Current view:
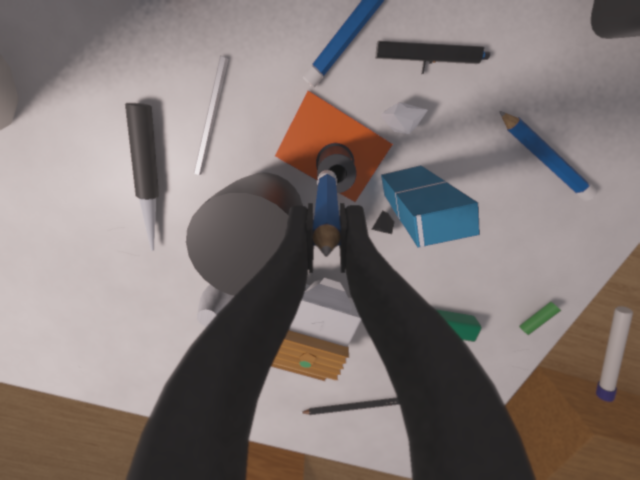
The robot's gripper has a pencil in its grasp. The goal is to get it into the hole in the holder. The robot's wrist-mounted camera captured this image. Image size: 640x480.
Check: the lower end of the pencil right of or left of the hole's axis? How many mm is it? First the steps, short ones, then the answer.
Leading end at (327, 179), hole at (336, 174)
Gap along the axis ≈ 11.5 mm
Pushed straight in, it lands at (327, 174)
Its miss has a component of 9.9 px left
Scale that way ≈ 1.68 px/mm
Offset = 9.9 / 1.68 = 5.9 mm
Answer: 5.9 mm left

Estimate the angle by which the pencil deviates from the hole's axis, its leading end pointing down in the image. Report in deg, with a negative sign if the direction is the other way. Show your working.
Leading end at (327, 179)
50 mm back along its center line: (326, 205)
If it were straight, that would be at (327, 205)
The difference has a component of 0.0 px down in the image
At about 2.31 px/mm, that's 0.0 / 2.31 = 0.0 mm
Its rear end leans asin(0.0 / 50) = 0° that way
Answer: 0
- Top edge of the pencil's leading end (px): (327, 171)
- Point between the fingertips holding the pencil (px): (326, 224)
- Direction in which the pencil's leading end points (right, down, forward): [0.02, -0.40, 0.92]
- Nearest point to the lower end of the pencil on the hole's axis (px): (337, 178)
